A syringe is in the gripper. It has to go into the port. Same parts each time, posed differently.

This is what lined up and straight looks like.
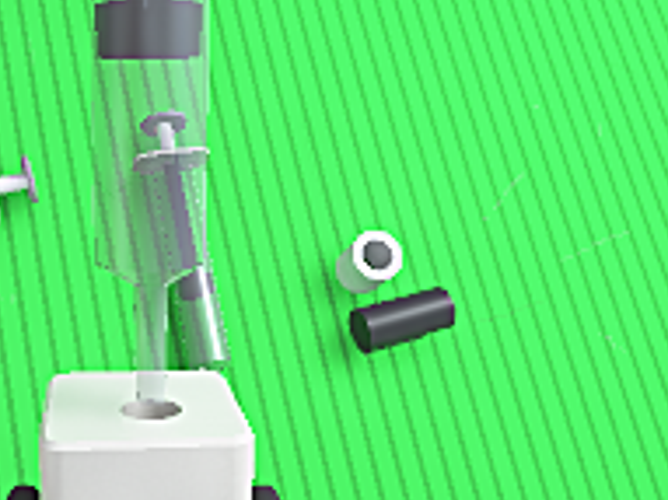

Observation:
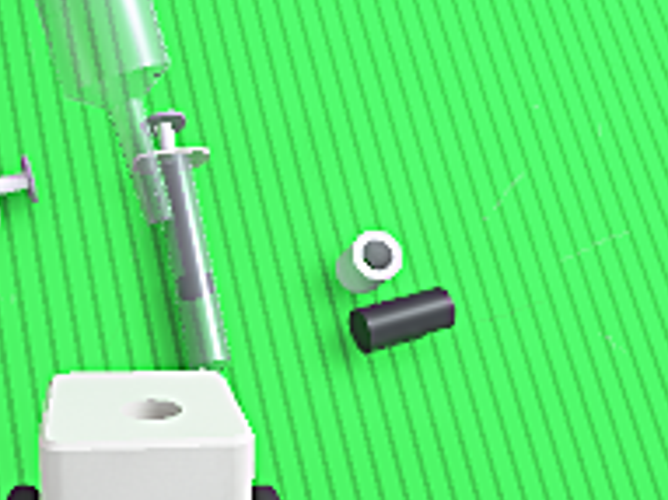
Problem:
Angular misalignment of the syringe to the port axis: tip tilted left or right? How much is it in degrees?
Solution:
right, 17°
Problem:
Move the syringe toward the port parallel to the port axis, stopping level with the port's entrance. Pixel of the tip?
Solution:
[160, 399]

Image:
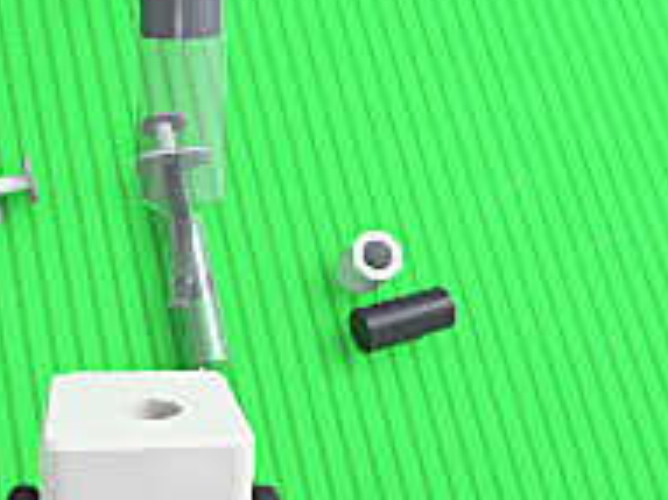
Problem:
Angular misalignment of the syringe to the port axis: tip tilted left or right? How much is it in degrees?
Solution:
0°
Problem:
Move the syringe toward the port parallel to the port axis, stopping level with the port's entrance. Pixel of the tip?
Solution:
[179, 344]

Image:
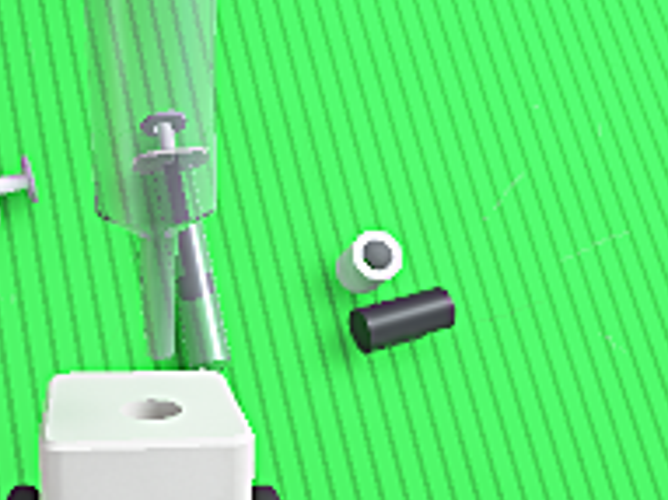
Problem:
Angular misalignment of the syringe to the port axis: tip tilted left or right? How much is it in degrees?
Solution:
right, 1°
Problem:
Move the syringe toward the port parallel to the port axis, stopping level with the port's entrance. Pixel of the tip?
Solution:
[160, 420]

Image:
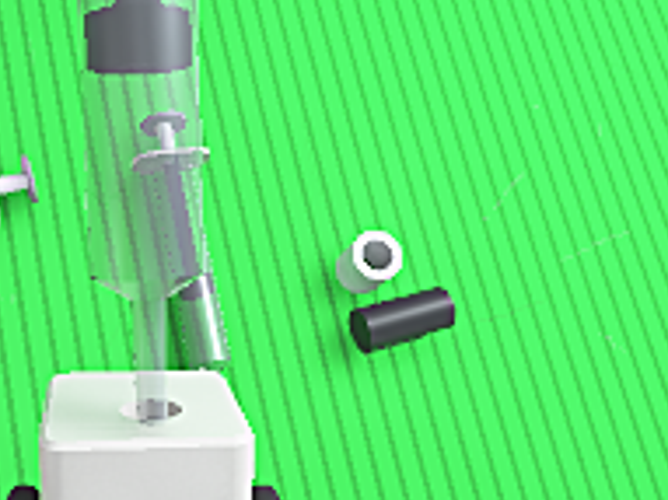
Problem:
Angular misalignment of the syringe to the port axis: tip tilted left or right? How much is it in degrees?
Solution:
right, 2°
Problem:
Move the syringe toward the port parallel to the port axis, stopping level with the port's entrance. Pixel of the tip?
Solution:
[152, 424]

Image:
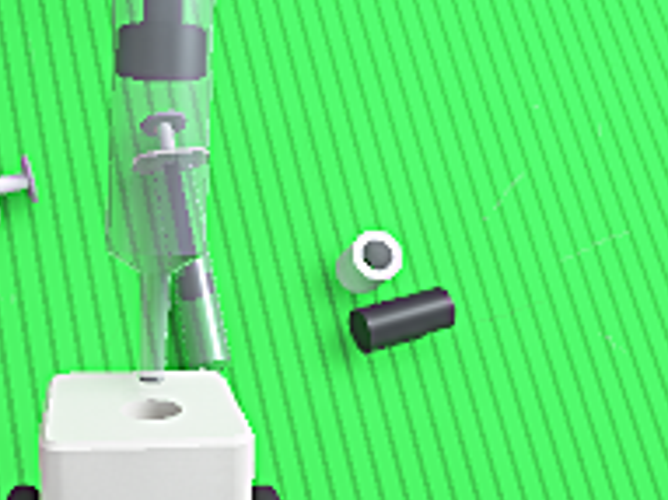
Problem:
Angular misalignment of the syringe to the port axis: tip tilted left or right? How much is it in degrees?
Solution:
left, 2°
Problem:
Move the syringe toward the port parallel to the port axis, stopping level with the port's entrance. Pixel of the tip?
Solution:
[151, 382]

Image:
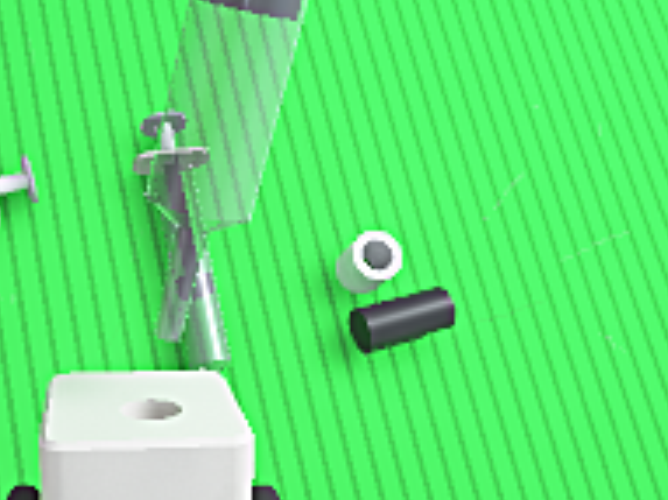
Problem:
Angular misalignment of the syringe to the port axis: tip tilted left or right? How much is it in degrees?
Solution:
left, 13°
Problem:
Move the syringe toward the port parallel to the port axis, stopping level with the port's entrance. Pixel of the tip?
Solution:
[167, 392]
